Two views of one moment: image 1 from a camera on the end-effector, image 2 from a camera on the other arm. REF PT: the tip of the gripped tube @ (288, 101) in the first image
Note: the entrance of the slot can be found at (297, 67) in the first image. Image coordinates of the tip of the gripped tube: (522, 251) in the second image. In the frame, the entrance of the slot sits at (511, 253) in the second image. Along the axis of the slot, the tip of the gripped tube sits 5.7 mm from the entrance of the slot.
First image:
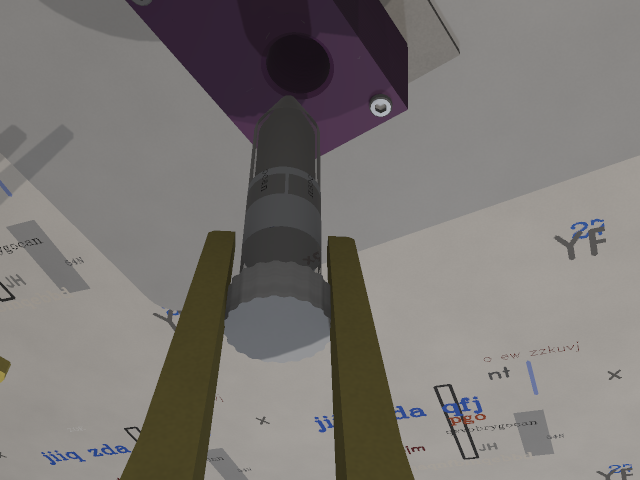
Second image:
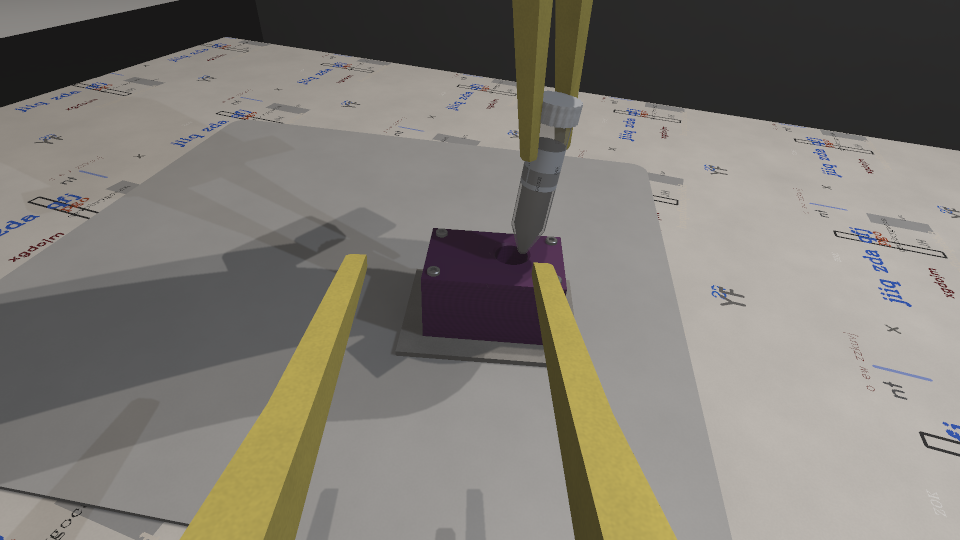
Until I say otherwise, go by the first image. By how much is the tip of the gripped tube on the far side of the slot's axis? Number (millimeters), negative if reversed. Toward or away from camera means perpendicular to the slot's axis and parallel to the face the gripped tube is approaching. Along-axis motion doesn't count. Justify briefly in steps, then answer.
The first image: tip at (288, 101), slot at (297, 67)
The second image: tip at (522, 251), slot at (511, 253)
Let g be the gap along the axis, d the offset away from the first image's camera, and s the offset to the right in the first image
s ≈ -0.1 mm
In the first image it looks 9.5 mm out along the axis: 0.48 g + 0.88 d = 9.5
In the second image it looks 1.3 mm out along the axis: 0.81 g - 0.42 d + 0.41 s = 1.3
Solving: g = 5.7 mm, d = 7.7 mm
So: 7.7
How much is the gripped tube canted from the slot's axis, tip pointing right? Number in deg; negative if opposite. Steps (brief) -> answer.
Tip at (288, 101)
50 mm back along its center line: (282, 229)
If it were straight, that would be at (259, 221)
The difference has a component of 24.3 px right
At about 4.56 px/mm, that's 24.3 / 4.56 = 5.3 mm
Its rear end leans asin(5.3 / 50) = 6° that way, so its tip points left
So: -6
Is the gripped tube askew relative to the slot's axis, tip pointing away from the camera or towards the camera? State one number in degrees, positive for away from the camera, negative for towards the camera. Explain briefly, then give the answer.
If it were straight, the gripped tube would be seen about 32° from end-on
It's seen about 34° from end-on
Its rear end leans 34 - 32 = 2° away from the camera, so its tip points towards the camera
So: -2
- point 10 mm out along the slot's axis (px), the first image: (292, 85)
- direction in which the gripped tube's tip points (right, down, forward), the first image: [-0.01, -0.72, 0.70]
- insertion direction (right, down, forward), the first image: [0.09, -0.68, 0.73]
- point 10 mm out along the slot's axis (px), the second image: (513, 237)
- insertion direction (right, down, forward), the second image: [-0.05, 0.78, 0.62]
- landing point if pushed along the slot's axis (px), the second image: (521, 260)
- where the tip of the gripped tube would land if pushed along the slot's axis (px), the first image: (291, 91)
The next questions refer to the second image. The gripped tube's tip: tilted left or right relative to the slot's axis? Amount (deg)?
left, 5 degrees
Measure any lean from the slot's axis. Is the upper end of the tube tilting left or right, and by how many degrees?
Right, 5 degrees
